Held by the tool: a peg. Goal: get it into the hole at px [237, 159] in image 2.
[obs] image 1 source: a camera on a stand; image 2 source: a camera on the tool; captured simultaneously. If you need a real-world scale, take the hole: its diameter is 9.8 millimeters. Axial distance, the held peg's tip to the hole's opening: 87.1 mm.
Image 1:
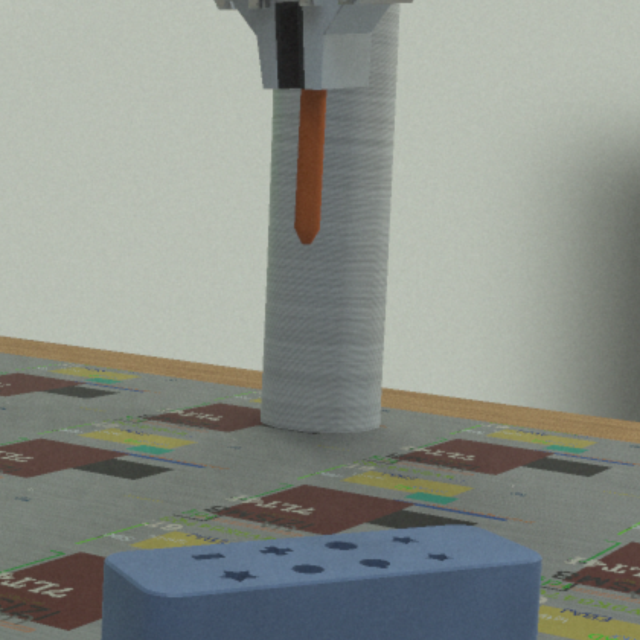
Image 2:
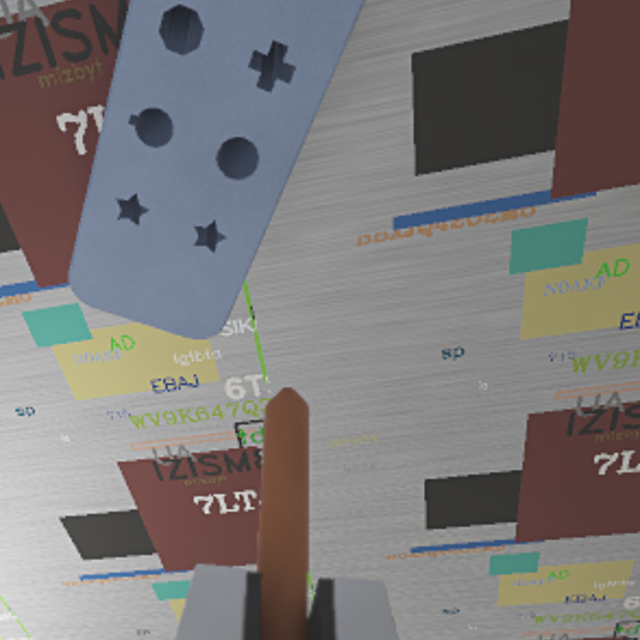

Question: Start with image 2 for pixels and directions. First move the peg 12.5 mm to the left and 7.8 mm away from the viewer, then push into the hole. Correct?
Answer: Yes. It's already straight, so go ahead.
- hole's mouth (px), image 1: (341, 545)
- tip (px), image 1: (306, 244)
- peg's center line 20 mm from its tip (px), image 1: (309, 175)
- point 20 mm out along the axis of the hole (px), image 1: (344, 477)
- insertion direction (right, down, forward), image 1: [-0.05, 1.00, 0.07]
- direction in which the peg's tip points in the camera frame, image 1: [-0.05, 1.00, 0.07]
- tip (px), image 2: (287, 393)
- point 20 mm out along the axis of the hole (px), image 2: (233, 208)
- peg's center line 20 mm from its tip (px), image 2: (285, 481)
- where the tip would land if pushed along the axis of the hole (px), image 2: (294, 126)
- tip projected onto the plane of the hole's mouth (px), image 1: (291, 540)
